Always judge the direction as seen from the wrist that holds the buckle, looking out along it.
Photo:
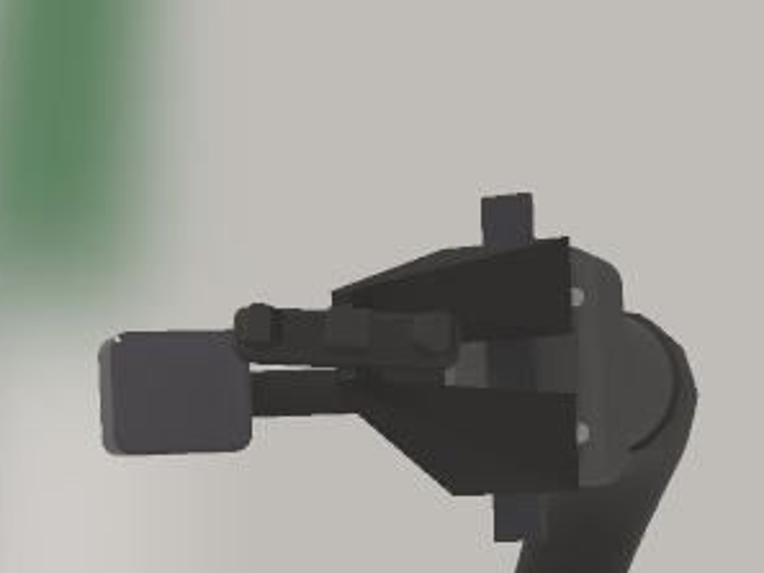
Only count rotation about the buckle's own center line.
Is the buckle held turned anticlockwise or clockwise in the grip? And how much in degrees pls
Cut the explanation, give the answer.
anticlockwise, 6 degrees

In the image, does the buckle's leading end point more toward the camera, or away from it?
toward
